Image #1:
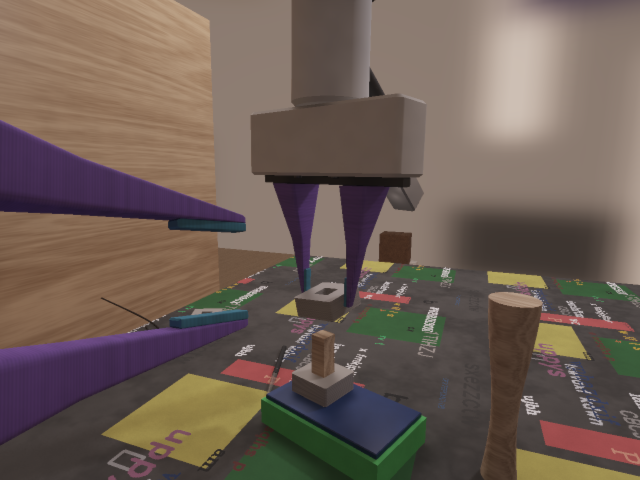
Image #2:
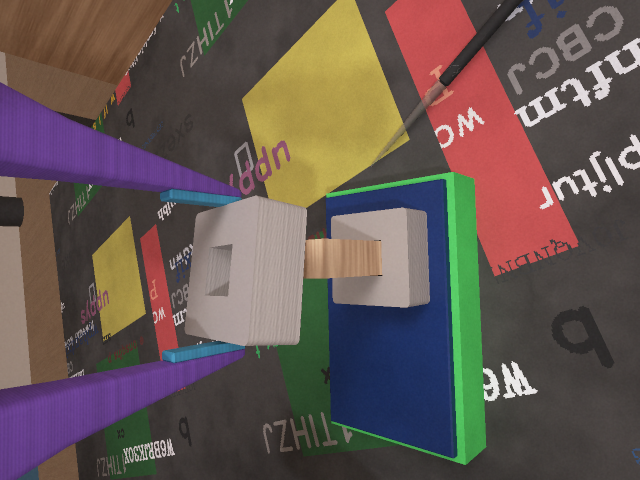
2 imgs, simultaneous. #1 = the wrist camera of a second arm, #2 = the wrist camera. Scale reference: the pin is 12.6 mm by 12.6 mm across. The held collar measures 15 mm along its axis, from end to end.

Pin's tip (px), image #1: (323, 334)
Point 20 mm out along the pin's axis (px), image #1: (323, 309)

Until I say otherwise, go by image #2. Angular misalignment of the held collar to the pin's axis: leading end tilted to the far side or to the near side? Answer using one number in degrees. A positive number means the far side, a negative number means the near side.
-7

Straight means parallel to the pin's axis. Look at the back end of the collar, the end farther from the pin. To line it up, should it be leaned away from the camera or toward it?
Toward it
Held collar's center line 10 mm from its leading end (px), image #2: (235, 272)

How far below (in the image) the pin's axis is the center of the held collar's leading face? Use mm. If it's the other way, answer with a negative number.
+4.7
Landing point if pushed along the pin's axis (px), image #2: (314, 273)

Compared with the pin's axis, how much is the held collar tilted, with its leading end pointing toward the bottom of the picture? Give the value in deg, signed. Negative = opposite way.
+7

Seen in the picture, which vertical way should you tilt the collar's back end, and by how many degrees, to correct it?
Down, 7°
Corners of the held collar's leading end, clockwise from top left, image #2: (239, 222), (308, 206), (300, 345), (230, 333)
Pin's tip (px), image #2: (310, 258)

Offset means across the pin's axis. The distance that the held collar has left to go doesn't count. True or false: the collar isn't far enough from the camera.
True

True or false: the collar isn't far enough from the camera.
True
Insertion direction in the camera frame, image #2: [0.67, 0.03, 0.74]

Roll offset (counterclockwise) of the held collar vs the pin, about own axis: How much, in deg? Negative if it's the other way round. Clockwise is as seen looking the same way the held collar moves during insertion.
+1
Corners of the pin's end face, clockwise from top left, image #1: (311, 334), (322, 329), (334, 333), (324, 338)
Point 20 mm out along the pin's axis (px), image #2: (262, 259)
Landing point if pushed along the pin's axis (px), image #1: (329, 335)
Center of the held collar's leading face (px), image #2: (265, 275)
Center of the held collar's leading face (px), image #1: (329, 310)
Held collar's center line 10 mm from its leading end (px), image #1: (327, 297)
